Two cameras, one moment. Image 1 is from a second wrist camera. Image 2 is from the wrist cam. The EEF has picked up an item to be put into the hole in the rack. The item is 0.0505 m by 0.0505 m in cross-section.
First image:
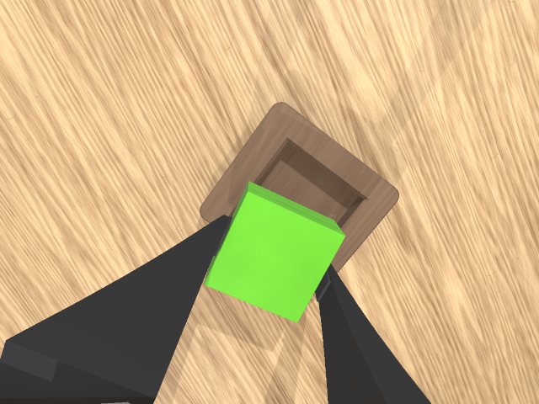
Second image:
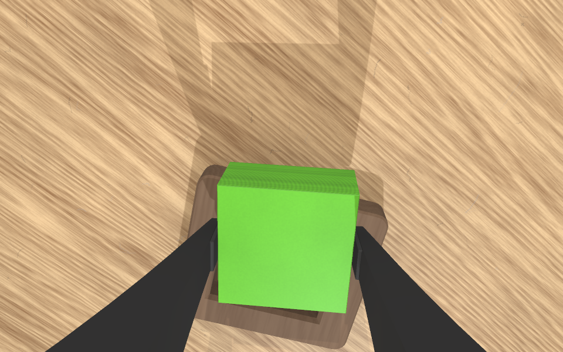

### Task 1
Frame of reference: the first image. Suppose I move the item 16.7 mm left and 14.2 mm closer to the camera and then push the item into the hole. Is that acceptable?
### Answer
No. That move goes the wrong way. Turn the item 10.9 degrees clockwise, as seen from its back end. Shift the item 16.7 mm right and 14.2 mm closer to the camera. Then guide it straight in.
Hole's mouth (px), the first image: [297, 210]
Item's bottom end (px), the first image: [271, 241]
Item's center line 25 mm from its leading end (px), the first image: [273, 260]
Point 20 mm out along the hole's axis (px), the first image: [300, 220]
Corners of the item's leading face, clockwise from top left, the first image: [248, 180], [334, 220], [292, 297], [210, 262]
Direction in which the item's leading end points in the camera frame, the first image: [-0.04, -0.24, 0.97]
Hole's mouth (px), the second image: [275, 262]
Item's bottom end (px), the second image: [288, 221]
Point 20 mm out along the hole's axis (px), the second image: [272, 289]
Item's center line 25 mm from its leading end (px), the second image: [284, 251]
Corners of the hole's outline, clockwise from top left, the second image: [229, 197], [348, 225], [316, 320], [209, 296]
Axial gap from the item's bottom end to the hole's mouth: 1.0 mm
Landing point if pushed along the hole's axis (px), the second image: [288, 220]
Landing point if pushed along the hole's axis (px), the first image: [271, 241]
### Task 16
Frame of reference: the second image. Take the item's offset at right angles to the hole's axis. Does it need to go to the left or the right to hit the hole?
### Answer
left
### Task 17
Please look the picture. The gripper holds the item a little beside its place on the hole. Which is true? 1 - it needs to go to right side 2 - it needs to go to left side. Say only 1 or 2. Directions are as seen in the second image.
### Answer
2
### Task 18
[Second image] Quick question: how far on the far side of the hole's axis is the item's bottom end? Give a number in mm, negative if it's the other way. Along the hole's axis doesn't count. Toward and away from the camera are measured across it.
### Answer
-21.6
